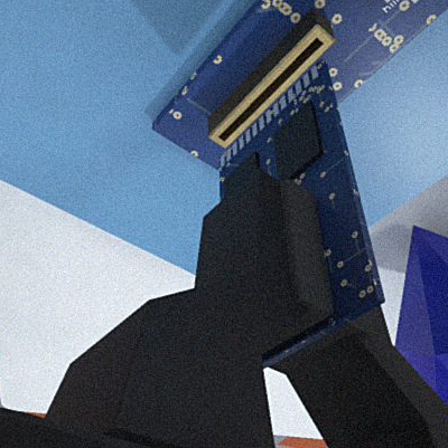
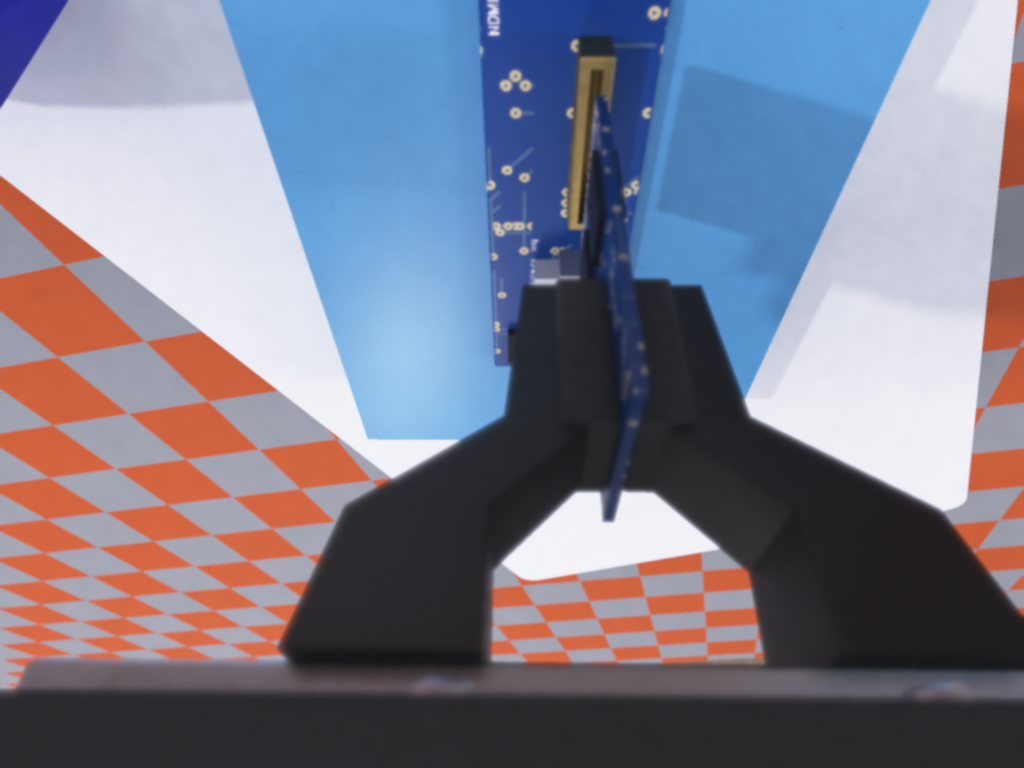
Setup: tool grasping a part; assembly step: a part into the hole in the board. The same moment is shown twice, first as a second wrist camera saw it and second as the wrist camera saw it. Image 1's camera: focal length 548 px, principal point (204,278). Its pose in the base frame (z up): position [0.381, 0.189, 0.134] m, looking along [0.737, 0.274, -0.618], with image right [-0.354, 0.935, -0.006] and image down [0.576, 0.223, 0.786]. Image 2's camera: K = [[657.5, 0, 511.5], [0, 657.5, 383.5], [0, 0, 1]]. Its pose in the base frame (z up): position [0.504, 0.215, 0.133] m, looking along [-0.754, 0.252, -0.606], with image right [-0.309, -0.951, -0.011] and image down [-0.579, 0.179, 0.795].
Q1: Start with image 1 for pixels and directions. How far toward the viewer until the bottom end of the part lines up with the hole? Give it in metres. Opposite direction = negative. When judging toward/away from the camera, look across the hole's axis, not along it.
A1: 0.000
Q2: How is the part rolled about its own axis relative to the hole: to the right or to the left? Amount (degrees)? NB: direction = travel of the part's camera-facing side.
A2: 0.0°
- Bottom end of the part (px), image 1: (268,113)
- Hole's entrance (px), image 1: (266,93)
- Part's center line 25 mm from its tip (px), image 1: (278,201)
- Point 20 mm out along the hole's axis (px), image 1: (273,156)
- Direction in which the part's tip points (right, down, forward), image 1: [0.01, -0.79, 0.62]
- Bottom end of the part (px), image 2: (592,179)
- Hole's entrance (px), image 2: (589,154)
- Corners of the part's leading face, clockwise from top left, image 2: (595,94), (606,94), (589,248), (580,248)
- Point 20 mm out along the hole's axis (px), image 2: (597,231)
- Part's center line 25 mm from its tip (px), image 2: (603,287)
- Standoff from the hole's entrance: 0.007 m
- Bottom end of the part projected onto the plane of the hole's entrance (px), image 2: (589,154)
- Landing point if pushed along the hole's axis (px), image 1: (266,93)
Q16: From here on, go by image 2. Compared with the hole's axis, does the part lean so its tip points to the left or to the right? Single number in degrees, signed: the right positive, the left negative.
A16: 0.0
